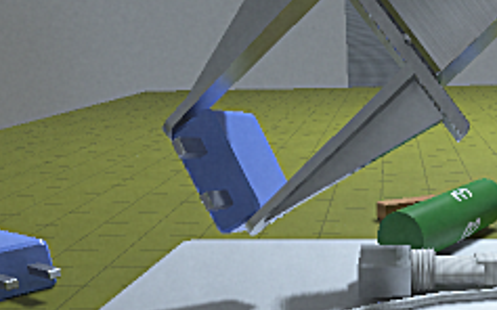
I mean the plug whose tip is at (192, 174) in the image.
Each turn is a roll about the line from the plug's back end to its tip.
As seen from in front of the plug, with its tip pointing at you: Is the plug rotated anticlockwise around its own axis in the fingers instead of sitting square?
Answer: No

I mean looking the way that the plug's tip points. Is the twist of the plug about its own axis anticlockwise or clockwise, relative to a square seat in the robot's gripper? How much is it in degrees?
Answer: 15.0° anticlockwise

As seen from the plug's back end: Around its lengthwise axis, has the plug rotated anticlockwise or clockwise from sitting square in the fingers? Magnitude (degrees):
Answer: 15.0° anticlockwise
